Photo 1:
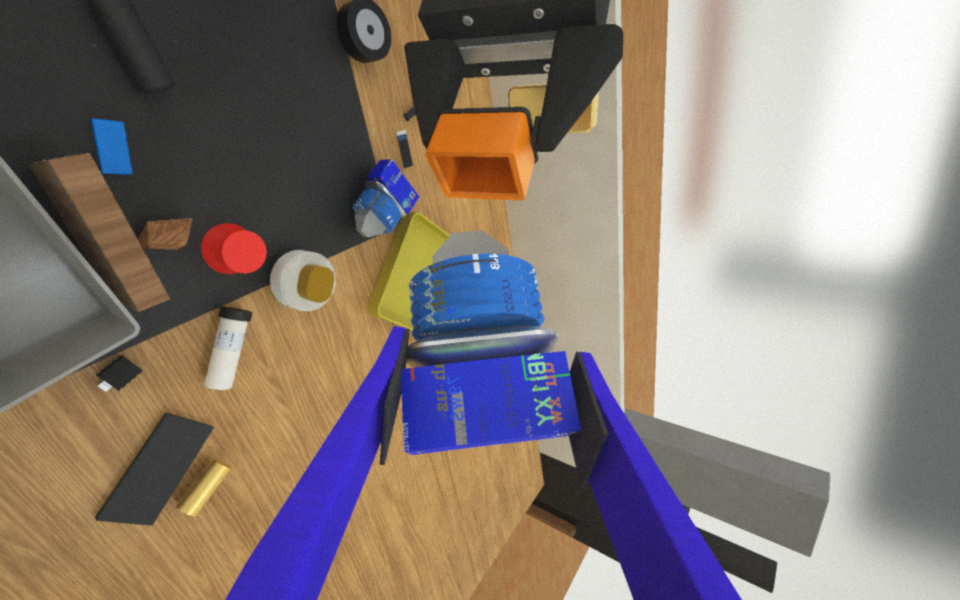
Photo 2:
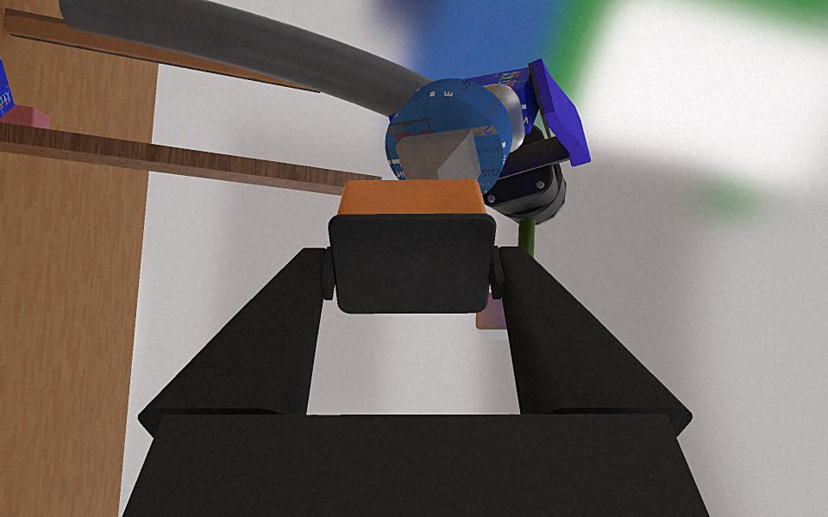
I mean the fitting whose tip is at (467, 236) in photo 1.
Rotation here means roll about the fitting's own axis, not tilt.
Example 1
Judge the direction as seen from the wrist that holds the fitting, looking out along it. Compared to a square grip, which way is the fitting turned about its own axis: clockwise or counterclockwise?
counterclockwise

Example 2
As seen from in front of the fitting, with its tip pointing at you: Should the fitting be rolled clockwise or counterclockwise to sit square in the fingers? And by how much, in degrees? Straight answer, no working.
counterclockwise, 7.0 deg

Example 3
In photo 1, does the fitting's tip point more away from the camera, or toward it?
away

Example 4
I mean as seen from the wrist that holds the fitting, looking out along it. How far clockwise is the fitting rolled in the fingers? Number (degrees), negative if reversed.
-7.0

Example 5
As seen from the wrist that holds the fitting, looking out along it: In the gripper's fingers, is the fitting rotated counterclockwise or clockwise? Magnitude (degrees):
counterclockwise, 7.0 deg
